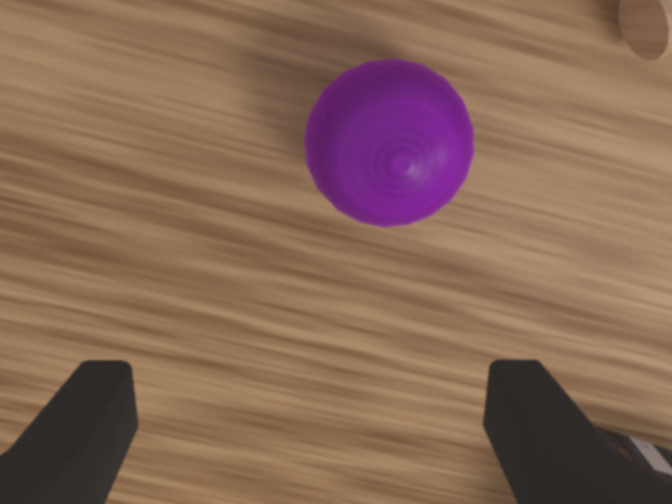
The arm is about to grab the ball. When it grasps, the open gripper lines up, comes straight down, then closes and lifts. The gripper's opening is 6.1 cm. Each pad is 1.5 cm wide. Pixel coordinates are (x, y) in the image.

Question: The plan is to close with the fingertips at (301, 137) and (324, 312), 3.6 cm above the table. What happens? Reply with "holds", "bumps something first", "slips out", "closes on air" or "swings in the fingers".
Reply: bumps something first
